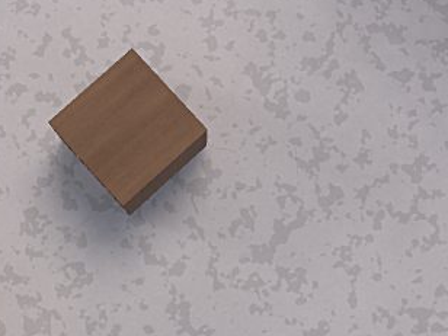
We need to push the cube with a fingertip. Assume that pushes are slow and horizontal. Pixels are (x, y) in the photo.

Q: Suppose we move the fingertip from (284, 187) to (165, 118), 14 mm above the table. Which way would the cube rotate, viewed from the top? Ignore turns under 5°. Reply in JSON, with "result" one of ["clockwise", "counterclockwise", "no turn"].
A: {"result": "counterclockwise"}
